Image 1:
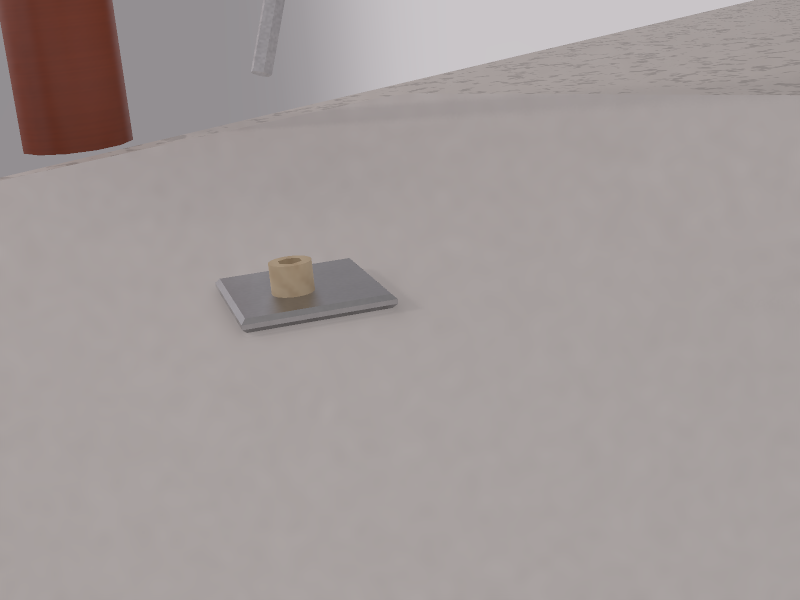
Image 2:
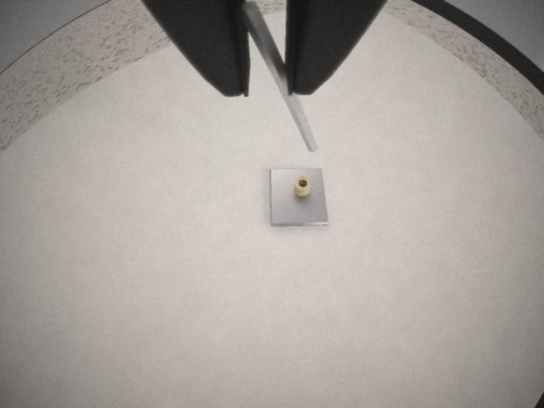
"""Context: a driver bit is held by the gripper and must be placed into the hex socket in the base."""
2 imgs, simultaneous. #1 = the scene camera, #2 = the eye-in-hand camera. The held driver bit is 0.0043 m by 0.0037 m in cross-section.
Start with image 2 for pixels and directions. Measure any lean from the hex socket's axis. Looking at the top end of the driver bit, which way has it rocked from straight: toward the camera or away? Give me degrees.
Toward the camera, 14.6°
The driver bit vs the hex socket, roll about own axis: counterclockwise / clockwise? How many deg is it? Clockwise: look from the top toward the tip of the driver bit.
Can't tell exactly from this view: probably between 9.0 degrees clockwise and 25.0 degrees counterclockwise. A closer look or another angle would help.
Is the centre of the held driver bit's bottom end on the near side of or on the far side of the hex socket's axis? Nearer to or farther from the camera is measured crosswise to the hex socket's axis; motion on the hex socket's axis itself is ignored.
near side
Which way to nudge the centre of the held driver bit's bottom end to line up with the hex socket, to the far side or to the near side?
far side
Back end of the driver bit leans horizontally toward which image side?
Left
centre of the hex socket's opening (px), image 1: (289, 261)
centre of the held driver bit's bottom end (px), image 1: (261, 74)
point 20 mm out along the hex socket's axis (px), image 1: (277, 157)
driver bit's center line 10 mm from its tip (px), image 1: (270, 22)
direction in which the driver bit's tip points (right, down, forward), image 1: [-0.17, 0.98, 0.02]
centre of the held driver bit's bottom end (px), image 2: (312, 148)
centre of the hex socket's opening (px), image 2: (302, 183)
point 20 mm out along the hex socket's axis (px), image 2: (307, 159)
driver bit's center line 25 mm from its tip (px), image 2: (297, 111)
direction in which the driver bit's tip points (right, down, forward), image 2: [0.33, 0.26, 0.91]
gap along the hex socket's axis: 35.1 mm
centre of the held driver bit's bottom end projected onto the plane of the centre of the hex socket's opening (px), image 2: (304, 192)
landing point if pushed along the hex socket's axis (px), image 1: (283, 255)
